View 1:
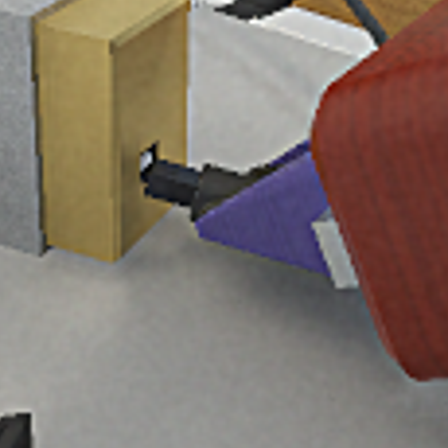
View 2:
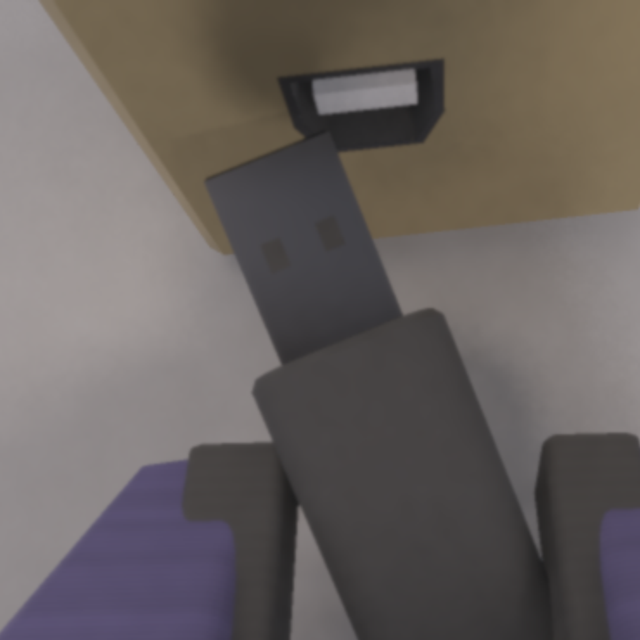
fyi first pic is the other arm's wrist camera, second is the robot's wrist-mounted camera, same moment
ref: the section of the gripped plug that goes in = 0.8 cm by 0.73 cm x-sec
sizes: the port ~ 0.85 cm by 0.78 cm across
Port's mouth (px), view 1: (149, 163)
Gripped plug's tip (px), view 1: (148, 177)
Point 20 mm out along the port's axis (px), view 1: (222, 182)
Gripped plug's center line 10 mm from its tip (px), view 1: (188, 188)
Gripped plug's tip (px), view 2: (272, 171)
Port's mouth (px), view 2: (367, 111)
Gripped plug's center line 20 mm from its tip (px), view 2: (393, 463)
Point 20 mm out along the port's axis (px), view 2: (399, 418)
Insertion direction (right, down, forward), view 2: [-0.10, -0.99, 0.09]
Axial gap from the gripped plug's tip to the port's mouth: 3.3 mm
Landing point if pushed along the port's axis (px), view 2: (268, 121)
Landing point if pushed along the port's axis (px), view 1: (136, 174)
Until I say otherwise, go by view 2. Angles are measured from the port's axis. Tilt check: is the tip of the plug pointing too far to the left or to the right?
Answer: left
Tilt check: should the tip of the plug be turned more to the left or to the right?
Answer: right
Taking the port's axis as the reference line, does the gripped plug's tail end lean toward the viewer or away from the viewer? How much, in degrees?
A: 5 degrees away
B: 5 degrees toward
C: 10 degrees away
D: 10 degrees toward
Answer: C
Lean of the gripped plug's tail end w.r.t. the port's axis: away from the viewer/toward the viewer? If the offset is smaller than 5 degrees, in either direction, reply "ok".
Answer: Away
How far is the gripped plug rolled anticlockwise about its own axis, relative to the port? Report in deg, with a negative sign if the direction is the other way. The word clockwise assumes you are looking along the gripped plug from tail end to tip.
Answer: -2
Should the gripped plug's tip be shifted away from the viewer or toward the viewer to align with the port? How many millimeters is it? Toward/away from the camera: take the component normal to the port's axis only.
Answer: 0.5 mm toward
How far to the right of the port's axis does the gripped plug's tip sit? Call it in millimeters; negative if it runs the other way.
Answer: -6.4
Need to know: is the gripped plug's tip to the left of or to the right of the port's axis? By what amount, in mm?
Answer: 6.4 mm left
